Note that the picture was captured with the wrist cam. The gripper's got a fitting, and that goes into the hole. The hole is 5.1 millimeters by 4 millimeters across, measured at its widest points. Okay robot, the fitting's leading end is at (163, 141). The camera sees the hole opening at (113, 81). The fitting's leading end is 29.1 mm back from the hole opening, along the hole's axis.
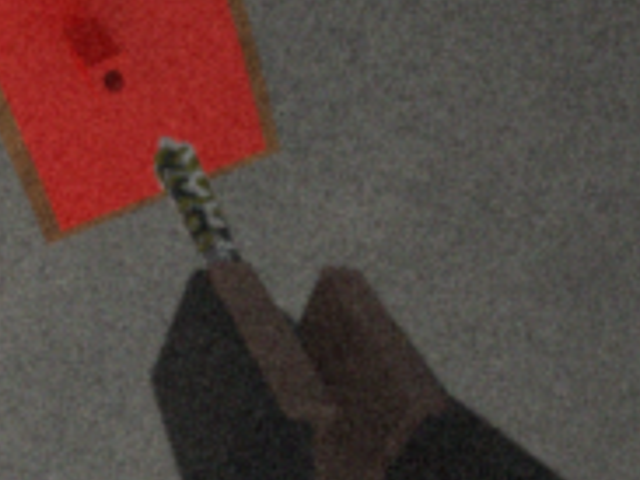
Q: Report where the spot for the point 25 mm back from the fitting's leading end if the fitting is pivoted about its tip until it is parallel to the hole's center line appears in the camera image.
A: (216, 222)
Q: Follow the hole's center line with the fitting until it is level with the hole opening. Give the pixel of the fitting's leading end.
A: (115, 71)
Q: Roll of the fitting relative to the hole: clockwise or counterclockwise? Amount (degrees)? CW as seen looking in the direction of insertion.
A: Hard to tell from this view: probably between 15 degrees clockwise and 23 degrees counterclockwise. A closer look or another angle would help.
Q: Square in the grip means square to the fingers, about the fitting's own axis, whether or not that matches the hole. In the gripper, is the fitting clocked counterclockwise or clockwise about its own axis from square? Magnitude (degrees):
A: Hard to tell from this view: probably between 3 degrees counterclockwise and 41 degrees counterclockwise. I'd look again from closer, or from another side.
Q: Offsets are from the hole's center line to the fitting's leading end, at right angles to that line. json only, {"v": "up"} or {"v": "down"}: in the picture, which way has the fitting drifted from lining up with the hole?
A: {"v": "up"}
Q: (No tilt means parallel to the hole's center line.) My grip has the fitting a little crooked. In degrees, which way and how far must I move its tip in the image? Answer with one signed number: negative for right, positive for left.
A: -4°
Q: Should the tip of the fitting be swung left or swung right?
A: It should be swung right.
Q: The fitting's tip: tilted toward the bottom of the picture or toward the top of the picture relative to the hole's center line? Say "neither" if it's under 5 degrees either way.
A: up
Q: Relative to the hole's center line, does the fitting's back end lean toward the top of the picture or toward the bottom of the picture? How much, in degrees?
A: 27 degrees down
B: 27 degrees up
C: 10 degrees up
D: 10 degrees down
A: D
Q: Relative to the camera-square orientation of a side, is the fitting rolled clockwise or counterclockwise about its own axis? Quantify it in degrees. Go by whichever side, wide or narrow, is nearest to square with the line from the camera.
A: Unclear from this view: probably between 35 degrees clockwise and 4 degrees counterclockwise. I'd look again from closer, or from another side.
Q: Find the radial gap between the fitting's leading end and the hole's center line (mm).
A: 2 mm
